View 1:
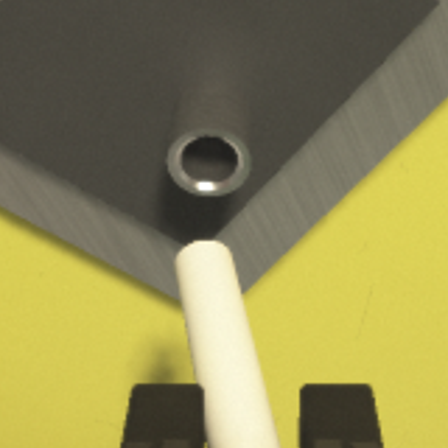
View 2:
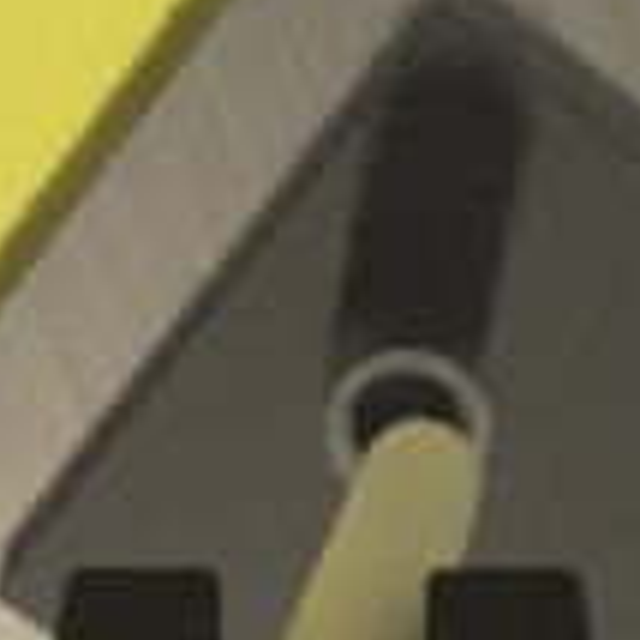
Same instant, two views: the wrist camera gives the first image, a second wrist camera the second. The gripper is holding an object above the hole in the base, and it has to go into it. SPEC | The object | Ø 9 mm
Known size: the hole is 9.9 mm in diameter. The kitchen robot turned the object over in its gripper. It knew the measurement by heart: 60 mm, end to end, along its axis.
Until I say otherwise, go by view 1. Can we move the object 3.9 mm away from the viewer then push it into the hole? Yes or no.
No. That move goes the wrong way. Tilt the object's tail end 10° to the left, pivoting on its tip. Move the object 3.9 mm toward the viewer. Then guide it straight in.
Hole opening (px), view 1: [209, 163]
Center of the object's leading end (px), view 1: [203, 262]
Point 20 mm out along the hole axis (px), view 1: [204, 240]
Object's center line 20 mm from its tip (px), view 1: [224, 357]
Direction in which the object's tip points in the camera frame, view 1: [-0.18, -0.60, 0.78]
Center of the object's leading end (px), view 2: [422, 476]
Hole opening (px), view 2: [407, 429]
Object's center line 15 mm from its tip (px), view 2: [392, 559]
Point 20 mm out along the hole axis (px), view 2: [418, 520]
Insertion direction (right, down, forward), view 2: [0.00, -0.22, 0.98]
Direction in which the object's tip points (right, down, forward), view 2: [0.18, -0.22, 0.96]
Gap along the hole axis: 20.8 mm
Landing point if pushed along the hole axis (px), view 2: [410, 385]
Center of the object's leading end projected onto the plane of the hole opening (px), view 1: [208, 181]
